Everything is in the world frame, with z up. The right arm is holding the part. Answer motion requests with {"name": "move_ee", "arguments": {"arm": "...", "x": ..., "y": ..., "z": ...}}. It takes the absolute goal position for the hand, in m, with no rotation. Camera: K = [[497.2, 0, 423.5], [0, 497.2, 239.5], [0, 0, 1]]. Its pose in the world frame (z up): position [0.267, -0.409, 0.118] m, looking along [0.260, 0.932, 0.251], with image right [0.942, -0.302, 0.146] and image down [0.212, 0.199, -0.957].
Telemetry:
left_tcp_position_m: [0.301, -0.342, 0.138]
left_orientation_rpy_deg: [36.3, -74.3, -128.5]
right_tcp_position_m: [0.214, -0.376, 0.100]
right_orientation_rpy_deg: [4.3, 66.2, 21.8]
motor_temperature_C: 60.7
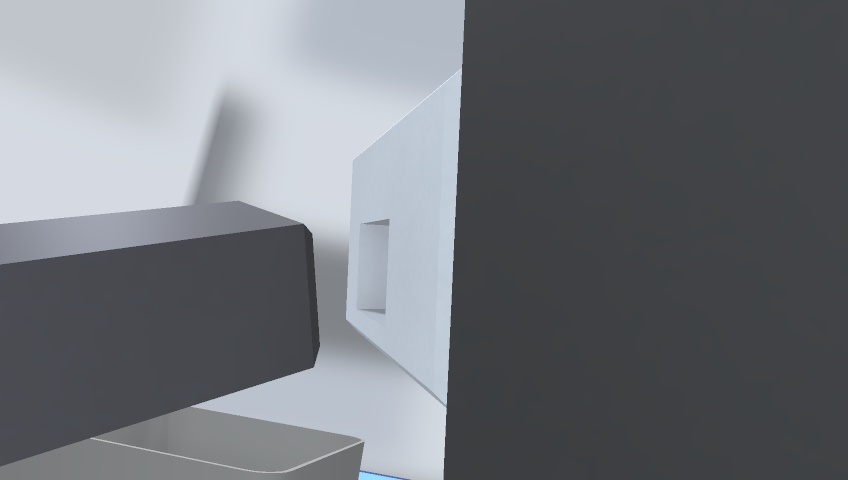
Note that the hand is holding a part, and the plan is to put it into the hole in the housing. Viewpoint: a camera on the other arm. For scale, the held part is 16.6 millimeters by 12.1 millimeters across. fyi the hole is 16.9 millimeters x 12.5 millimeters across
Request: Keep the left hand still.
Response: {"name": "move_ee", "arguments": {"arm": "left", "x": 0.301, "y": -0.342, "z": 0.138}}

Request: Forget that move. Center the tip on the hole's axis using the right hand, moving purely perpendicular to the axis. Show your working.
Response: Now at [0.214, -0.376, 0.100]
Move by [-0.001, 0.015, 0.003]
x: 0.214 - 0.001 = 0.213
y: -0.376 + 0.015 = -0.361
z: 0.100 + 0.003 = 0.103
Answer: {"name": "move_ee", "arguments": {"arm": "right", "x": 0.213, "y": -0.361, "z": 0.103}}
